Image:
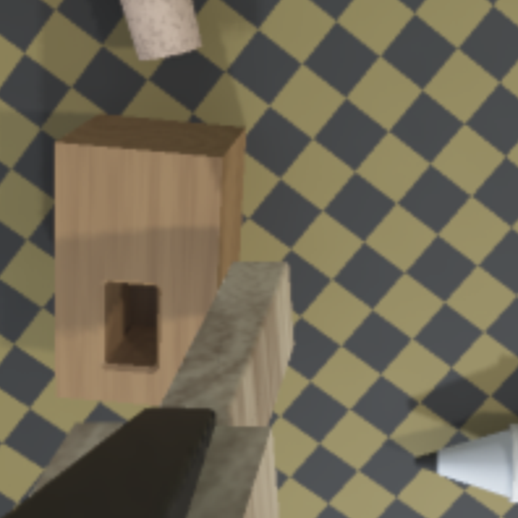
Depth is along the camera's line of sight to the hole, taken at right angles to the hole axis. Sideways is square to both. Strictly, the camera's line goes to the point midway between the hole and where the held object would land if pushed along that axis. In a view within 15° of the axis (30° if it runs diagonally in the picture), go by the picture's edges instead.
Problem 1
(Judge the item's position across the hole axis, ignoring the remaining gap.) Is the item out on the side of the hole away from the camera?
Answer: No
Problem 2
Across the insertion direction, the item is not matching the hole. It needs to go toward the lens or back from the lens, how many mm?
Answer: Back from the lens, 27.6 mm.
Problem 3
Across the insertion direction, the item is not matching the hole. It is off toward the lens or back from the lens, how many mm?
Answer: Toward the lens, 27.6 mm.
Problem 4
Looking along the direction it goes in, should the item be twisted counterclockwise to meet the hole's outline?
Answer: No.
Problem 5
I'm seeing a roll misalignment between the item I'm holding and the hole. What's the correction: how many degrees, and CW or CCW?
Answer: 6° CW
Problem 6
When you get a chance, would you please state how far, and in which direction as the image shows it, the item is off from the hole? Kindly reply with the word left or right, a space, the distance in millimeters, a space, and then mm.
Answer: right 21.4 mm
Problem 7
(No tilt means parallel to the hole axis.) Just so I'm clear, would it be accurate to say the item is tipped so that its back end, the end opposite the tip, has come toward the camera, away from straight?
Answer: No
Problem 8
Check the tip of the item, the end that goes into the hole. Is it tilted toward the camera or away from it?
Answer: Toward the camera
